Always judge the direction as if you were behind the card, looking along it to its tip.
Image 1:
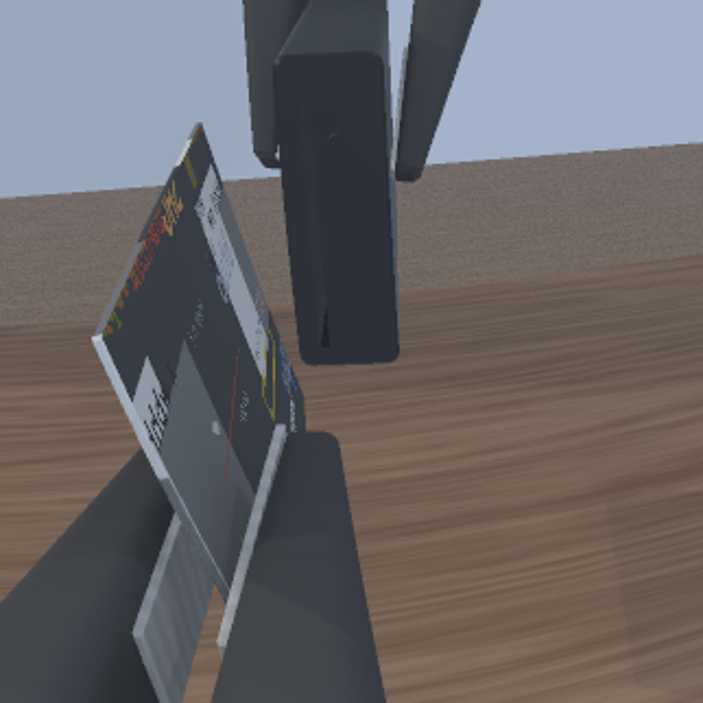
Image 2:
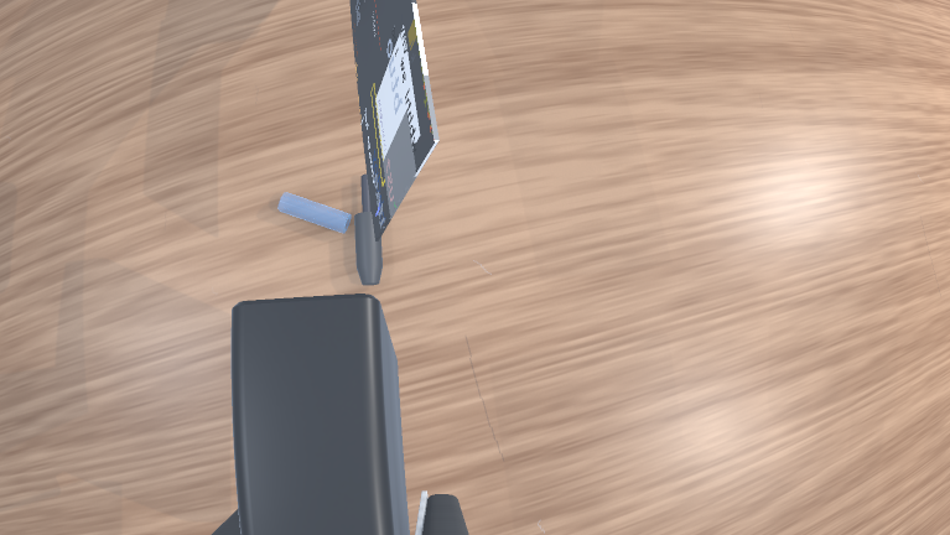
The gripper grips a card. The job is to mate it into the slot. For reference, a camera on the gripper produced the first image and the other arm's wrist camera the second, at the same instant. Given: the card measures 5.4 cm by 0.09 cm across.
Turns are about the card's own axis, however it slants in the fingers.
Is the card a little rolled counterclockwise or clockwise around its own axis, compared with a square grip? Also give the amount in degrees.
counterclockwise, 16°
